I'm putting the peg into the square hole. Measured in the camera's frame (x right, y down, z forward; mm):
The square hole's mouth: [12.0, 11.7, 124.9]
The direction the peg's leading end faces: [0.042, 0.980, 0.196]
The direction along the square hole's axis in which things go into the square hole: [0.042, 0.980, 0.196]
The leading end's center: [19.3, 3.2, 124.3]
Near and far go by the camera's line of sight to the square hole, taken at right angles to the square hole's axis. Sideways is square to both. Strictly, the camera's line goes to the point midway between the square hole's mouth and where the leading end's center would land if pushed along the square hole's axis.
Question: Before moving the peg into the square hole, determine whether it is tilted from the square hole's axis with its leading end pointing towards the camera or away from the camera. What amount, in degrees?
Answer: 0.0 degrees
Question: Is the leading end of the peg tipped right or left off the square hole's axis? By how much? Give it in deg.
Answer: 0.0 degrees
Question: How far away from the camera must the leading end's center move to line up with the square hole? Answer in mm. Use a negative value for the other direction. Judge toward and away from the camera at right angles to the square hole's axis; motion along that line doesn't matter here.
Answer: -2.0
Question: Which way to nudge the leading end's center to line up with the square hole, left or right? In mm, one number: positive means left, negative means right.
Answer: +7.5
